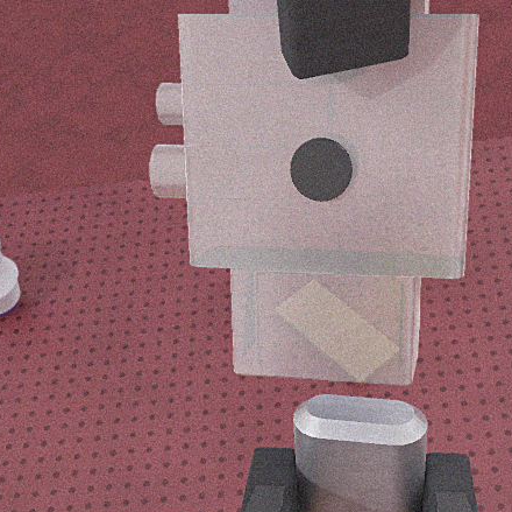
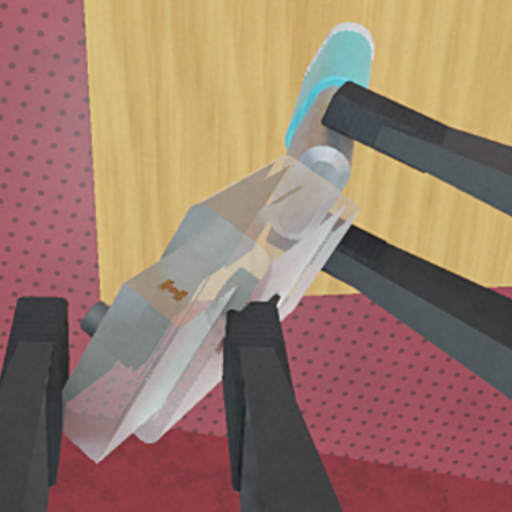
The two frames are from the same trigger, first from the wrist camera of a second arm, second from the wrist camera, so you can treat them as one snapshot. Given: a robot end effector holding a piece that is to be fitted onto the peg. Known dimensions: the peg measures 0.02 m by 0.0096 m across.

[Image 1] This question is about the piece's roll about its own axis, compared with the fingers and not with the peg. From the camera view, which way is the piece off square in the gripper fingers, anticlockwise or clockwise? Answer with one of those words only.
clockwise

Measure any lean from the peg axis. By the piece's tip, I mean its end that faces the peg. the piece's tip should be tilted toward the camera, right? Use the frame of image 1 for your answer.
no

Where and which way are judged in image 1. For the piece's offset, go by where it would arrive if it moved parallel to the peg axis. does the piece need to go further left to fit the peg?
no

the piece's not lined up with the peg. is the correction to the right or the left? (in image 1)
to the right

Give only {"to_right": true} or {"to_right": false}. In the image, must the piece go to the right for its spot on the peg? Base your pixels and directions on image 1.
{"to_right": true}
